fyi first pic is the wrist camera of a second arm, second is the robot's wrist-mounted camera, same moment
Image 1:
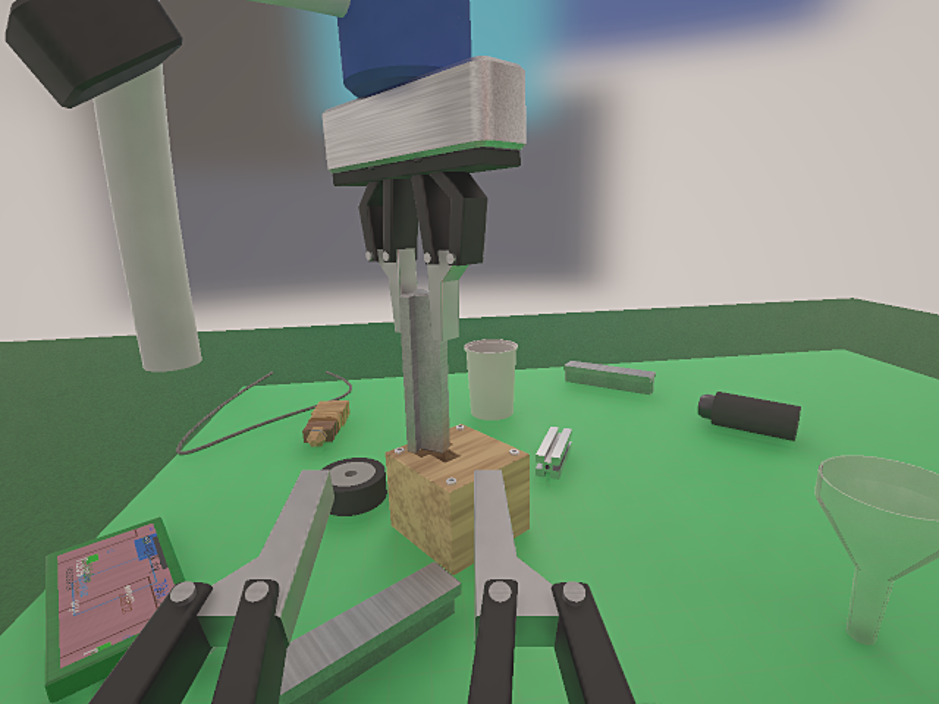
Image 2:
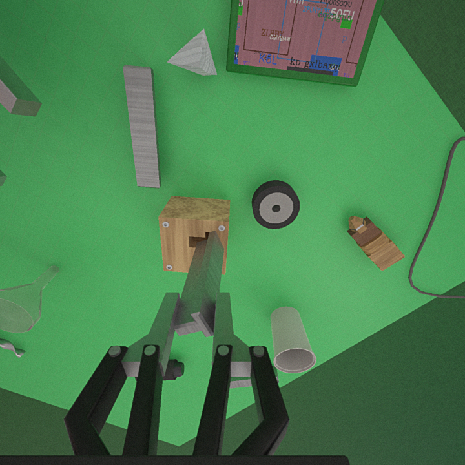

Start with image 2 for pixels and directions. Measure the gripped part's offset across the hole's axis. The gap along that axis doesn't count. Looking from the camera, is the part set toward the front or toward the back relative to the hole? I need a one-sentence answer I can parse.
It is set toward the front.

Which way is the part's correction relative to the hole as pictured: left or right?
Left

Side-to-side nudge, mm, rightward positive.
-6 mm

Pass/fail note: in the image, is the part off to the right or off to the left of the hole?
Off to the right

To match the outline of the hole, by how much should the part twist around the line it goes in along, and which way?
Clockwise, 25.0°.

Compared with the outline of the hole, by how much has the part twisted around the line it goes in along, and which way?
Anticlockwise, 25.0°.

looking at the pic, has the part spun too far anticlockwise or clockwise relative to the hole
anticlockwise
